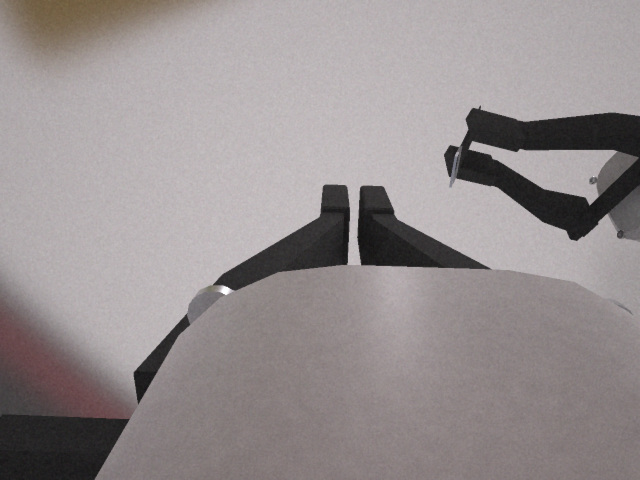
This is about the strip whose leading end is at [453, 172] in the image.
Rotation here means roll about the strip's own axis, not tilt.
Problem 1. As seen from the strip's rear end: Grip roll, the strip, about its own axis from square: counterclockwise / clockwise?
clockwise
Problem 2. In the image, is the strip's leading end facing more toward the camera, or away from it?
toward
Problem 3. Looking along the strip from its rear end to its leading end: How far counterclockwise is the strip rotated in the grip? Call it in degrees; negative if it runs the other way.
-19
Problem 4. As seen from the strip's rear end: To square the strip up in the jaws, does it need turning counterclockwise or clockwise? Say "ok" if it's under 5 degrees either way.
counterclockwise
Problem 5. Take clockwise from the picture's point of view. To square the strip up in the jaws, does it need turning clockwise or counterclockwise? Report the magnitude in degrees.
19 degrees clockwise
